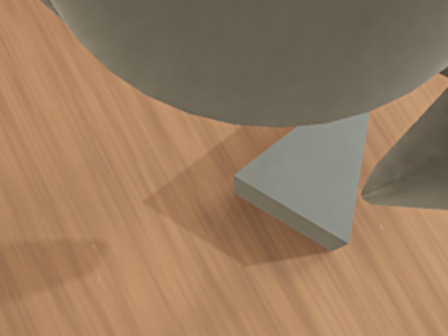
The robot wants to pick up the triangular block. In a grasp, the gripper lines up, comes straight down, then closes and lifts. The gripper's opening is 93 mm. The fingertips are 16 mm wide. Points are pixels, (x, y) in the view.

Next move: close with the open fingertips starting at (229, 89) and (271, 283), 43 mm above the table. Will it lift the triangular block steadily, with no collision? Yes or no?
No
